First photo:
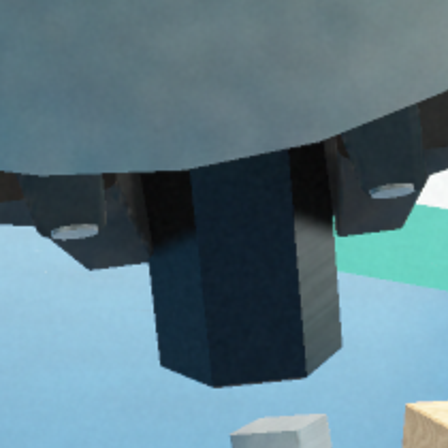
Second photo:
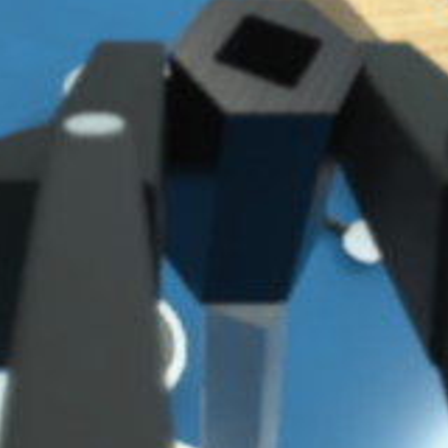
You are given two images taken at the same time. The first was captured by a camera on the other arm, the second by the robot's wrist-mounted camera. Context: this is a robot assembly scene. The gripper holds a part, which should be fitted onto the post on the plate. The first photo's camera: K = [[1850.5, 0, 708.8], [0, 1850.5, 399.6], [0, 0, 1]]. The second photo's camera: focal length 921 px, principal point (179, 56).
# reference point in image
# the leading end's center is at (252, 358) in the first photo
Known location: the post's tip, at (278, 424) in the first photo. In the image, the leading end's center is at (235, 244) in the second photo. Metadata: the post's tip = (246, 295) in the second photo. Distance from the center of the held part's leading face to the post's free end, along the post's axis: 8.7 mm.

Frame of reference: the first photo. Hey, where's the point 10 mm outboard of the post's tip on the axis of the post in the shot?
(266, 346)

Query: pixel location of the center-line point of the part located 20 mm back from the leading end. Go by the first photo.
(238, 203)

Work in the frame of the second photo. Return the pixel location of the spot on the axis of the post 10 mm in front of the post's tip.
(249, 240)

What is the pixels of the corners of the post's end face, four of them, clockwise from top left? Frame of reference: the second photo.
(228, 263), (290, 283), (267, 329), (202, 307)

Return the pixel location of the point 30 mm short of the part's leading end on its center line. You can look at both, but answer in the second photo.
(263, 82)

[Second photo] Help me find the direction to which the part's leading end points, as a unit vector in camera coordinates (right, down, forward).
[-0.07, 0.75, 0.66]

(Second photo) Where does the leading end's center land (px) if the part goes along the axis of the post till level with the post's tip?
(233, 291)

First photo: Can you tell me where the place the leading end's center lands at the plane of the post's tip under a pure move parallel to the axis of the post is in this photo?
(263, 425)

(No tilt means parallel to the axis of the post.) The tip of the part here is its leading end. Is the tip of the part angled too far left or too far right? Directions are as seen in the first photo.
Too far left

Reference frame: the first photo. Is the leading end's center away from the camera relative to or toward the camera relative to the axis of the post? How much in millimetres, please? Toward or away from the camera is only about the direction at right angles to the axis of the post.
Away, 1 mm

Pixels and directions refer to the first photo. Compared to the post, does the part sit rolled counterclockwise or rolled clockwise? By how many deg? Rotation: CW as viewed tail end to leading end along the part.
Clockwise, 1 degree

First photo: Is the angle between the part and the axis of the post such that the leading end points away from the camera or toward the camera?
Away

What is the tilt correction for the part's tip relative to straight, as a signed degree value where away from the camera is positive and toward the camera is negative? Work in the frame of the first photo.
-11°

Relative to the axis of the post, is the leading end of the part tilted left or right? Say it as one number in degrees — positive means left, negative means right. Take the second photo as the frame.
5

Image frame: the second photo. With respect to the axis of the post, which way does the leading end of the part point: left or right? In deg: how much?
Left, 5 degrees
